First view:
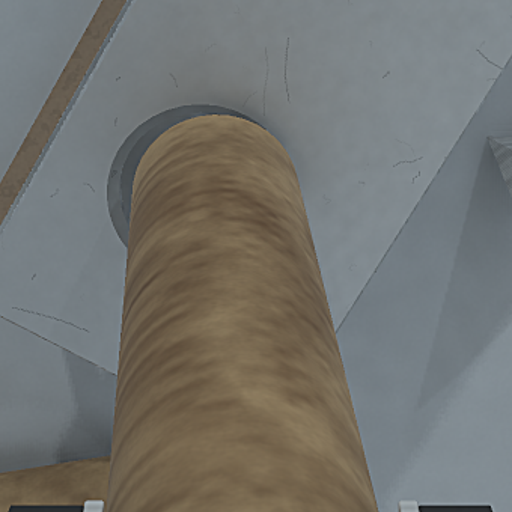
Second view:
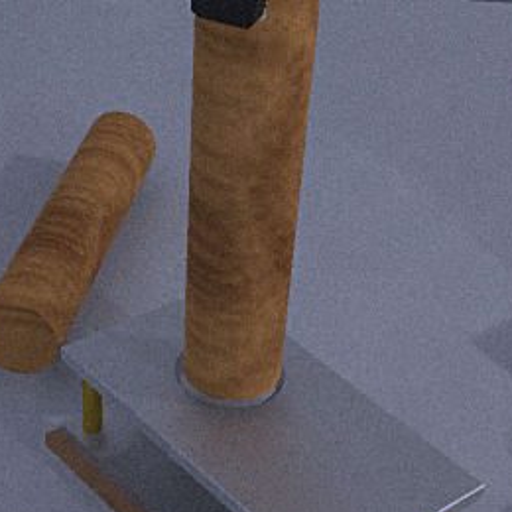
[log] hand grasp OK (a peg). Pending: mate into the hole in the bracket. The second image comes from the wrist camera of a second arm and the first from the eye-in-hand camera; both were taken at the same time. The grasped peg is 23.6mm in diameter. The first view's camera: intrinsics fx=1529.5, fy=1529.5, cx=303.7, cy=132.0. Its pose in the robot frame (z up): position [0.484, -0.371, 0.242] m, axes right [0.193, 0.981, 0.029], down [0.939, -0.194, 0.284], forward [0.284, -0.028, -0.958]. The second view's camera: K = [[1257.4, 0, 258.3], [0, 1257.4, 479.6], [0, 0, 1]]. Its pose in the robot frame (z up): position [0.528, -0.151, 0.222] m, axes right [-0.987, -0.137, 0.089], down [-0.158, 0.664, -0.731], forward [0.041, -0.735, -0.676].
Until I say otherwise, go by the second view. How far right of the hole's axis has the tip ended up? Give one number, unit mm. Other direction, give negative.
0

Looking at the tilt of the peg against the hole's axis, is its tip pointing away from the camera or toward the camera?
away

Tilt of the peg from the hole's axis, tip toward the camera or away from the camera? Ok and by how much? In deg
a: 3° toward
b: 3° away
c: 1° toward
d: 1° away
b

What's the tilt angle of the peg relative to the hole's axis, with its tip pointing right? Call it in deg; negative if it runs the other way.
+1

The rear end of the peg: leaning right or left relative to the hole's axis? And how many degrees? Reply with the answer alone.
1° left

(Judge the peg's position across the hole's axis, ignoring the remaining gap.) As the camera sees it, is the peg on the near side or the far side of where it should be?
the near side

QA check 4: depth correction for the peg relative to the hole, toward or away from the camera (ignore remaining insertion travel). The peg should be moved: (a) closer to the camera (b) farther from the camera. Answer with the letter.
b
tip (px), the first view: (216, 194)
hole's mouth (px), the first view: (201, 195)
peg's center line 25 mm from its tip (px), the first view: (221, 259)
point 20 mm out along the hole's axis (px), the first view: (195, 244)
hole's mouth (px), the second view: (229, 371)
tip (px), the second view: (232, 367)
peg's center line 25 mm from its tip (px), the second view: (238, 283)
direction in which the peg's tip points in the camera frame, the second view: [-0.07, 0.70, 0.71]
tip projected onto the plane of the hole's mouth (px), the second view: (231, 378)
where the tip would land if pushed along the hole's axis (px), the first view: (216, 187)
